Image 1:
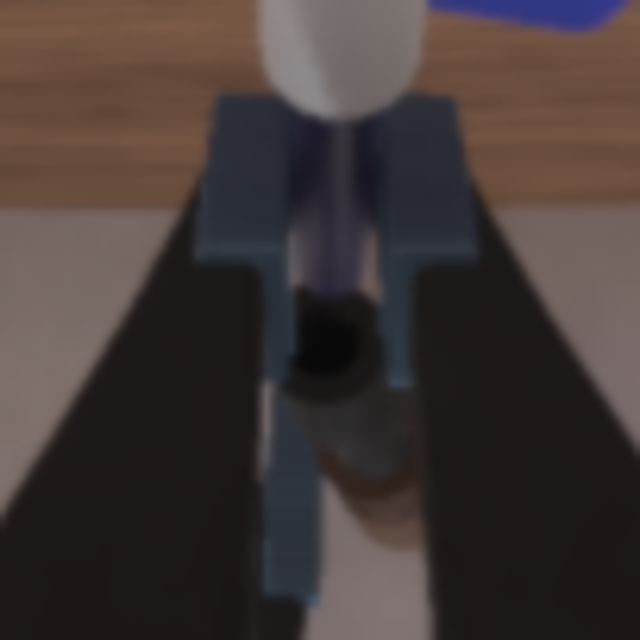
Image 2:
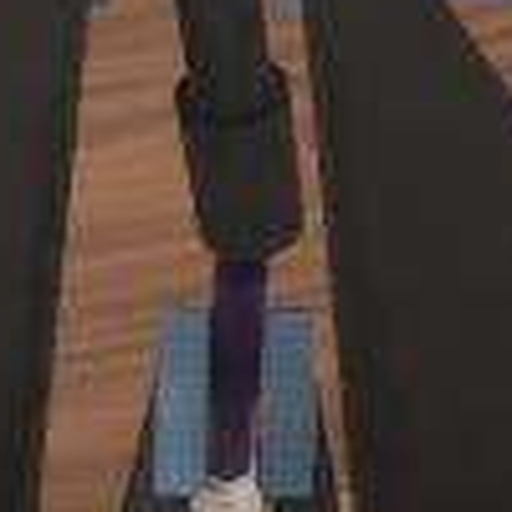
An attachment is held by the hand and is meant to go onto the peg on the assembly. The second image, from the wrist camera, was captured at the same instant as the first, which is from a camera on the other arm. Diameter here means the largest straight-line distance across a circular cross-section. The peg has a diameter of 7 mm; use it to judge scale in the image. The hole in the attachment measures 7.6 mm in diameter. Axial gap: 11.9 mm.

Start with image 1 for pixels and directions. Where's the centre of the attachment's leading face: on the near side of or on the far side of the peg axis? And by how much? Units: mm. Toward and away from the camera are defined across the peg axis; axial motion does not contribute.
4 mm to the near side

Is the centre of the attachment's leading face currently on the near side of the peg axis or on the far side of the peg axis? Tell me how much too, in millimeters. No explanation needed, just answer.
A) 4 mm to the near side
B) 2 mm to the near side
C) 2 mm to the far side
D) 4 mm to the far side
A

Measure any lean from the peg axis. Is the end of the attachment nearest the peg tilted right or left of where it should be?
left

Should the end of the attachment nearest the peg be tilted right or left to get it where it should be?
right
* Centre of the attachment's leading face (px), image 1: [323, 341]
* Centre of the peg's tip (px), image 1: [331, 259]
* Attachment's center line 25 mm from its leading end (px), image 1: [356, 405]
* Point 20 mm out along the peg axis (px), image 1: [329, 325]
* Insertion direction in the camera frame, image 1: [0.03, -0.45, -0.89]
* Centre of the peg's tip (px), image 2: [241, 268]
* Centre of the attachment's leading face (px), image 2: [251, 225]
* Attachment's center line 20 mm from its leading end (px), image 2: [232, 98]
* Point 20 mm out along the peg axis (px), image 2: [249, 152]
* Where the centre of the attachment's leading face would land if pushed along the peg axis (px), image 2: [246, 291]
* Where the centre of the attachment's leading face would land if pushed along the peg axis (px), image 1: [324, 302]

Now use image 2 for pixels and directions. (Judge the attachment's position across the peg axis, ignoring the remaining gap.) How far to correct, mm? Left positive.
1 mm

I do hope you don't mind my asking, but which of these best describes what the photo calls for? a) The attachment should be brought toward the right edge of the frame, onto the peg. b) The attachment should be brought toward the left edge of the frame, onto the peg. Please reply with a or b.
b
